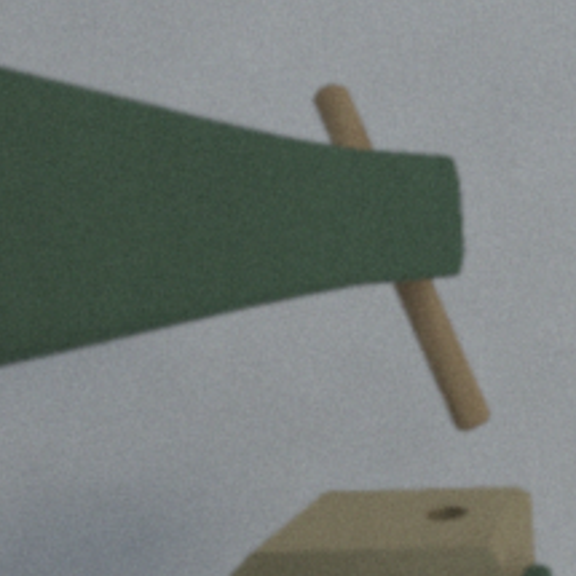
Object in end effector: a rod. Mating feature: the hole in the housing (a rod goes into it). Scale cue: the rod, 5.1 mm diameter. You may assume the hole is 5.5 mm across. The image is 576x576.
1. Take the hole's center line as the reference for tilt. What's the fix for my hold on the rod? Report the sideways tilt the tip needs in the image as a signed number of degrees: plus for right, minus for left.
-19°
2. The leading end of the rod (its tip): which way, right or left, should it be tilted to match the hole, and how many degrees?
Left, 19°
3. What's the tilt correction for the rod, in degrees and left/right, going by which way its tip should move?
19° left
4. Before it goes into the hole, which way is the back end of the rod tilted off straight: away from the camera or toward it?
The back end is tilted 20° away from the camera.
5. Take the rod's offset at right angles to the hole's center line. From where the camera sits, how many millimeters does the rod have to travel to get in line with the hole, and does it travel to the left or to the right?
4.4 mm, to the left
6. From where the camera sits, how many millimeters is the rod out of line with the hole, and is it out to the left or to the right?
4.4 mm, to the right
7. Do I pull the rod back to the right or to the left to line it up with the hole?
left
